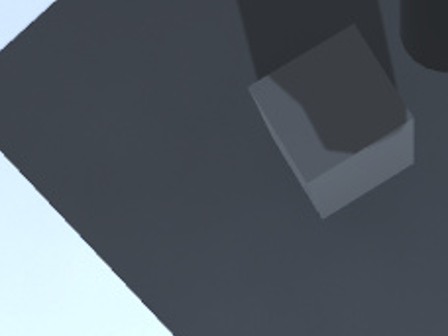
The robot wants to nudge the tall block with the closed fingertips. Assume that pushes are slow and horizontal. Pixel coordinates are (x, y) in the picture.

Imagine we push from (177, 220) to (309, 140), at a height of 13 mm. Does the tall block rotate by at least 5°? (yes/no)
yes
